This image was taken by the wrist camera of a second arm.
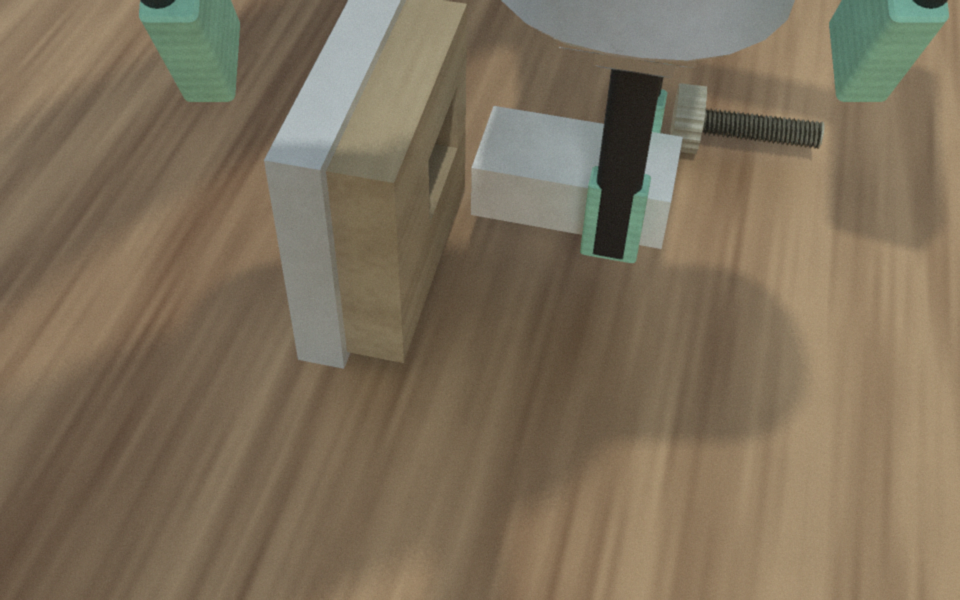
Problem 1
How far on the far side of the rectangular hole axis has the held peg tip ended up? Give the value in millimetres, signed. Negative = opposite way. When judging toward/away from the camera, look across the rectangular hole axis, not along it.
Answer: 1
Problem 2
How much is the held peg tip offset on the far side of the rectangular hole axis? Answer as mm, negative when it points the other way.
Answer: 1
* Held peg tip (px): (482, 159)
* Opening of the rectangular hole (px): (443, 154)
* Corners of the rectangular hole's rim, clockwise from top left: (456, 90), (456, 147), (430, 218), (429, 161)
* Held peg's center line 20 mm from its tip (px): (564, 174)
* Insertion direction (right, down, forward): [-0.97, -0.18, 0.13]
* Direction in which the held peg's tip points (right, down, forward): [-0.97, -0.18, 0.14]
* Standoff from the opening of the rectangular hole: 9 mm
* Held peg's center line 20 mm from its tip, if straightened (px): (564, 173)
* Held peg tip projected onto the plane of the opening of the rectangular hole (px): (444, 153)
